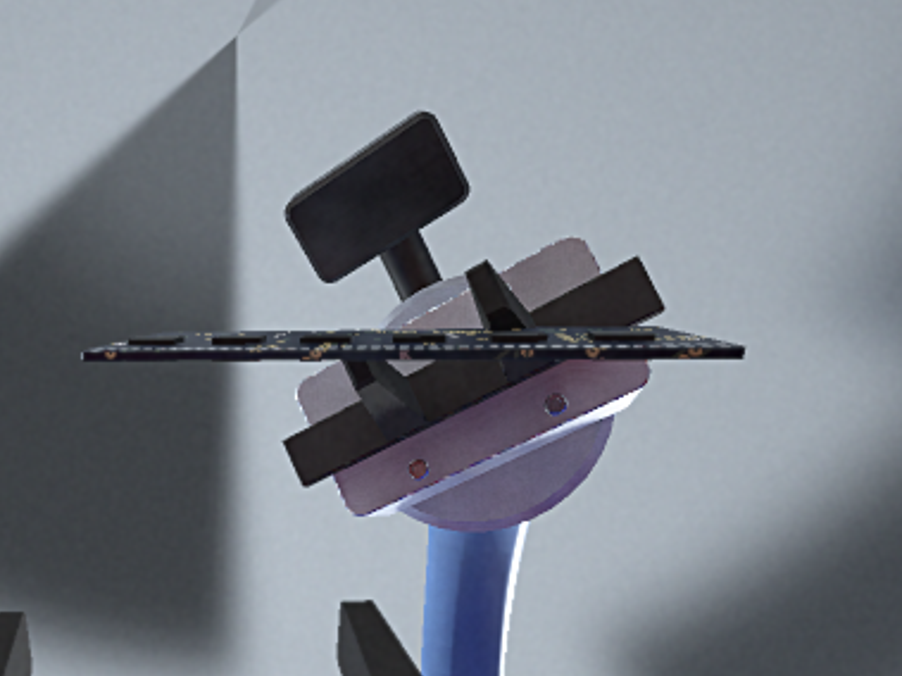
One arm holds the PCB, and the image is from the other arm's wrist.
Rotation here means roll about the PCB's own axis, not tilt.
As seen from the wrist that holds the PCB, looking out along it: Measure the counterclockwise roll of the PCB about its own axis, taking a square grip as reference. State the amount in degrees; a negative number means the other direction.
29
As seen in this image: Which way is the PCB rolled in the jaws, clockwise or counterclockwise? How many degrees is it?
Clockwise, 29 degrees
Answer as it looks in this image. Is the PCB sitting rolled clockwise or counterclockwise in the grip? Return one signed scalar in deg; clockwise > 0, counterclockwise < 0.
29
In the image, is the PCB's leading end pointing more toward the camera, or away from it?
Toward
